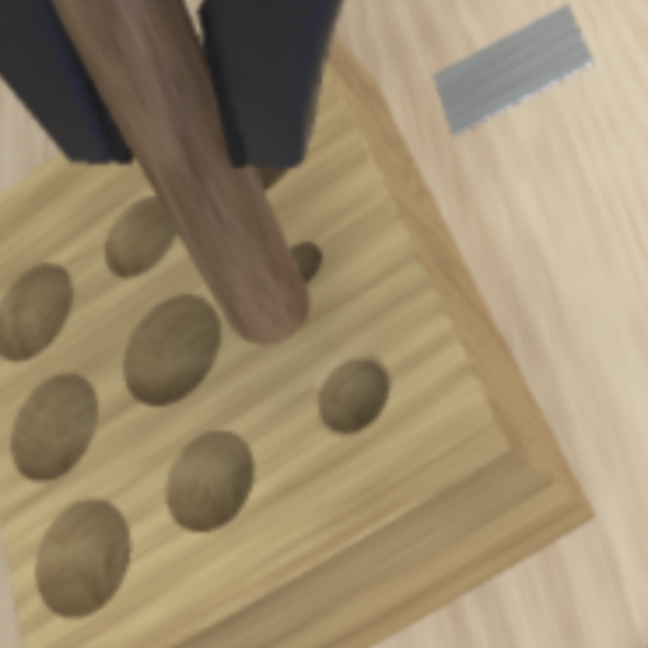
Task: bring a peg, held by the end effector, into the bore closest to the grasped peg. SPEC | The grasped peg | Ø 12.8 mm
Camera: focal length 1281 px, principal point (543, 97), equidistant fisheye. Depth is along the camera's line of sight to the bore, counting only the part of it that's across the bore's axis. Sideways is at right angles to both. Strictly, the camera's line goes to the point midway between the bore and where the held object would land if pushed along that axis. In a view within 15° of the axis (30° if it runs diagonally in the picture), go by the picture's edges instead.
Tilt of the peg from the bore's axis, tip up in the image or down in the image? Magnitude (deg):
down, 12°
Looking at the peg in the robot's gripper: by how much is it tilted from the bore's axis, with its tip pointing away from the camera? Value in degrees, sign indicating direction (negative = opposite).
16
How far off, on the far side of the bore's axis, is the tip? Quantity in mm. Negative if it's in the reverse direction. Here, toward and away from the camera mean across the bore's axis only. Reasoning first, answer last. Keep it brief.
Tip at (271, 311), bore at (349, 393)
Gap along the axis ≈ 24.3 mm
Pushed straight in, it lands at (352, 374)
Its miss has a component of 9.2 px away from the camera
Scale that way ≈ 4.8 px/mm
Offset = 9.2 / 4.8 = 1.9 mm
So: 1.9
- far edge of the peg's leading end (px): (251, 293)
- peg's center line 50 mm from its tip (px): (174, 117)
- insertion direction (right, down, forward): [0.38, 0.55, 0.74]
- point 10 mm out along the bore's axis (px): (317, 369)
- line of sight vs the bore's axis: 39°
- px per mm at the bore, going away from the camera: 4.8
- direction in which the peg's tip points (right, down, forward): [0.05, 0.59, 0.81]
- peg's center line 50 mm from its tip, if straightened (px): (54, 132)
